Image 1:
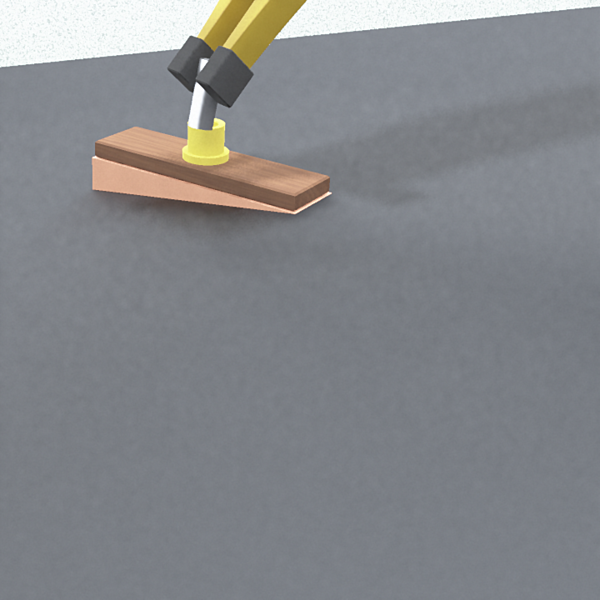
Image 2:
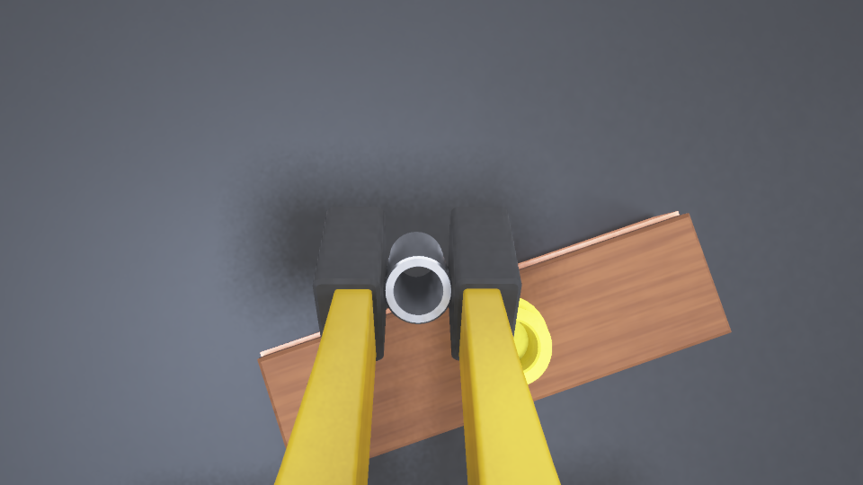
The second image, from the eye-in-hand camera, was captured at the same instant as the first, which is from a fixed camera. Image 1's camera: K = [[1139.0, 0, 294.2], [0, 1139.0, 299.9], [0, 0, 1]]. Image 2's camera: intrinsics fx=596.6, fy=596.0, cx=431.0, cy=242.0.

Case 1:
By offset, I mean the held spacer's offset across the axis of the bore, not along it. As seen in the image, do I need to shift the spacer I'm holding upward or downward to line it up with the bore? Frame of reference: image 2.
downward

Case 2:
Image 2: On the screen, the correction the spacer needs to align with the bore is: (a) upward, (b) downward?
(b) downward

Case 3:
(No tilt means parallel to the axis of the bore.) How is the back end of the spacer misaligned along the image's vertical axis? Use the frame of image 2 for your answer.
Tilted down

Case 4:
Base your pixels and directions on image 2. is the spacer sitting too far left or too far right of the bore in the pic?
too far left

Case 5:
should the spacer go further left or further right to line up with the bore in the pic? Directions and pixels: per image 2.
further right

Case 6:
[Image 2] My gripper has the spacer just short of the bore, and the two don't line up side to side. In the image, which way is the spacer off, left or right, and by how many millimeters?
Left, 18.3 mm
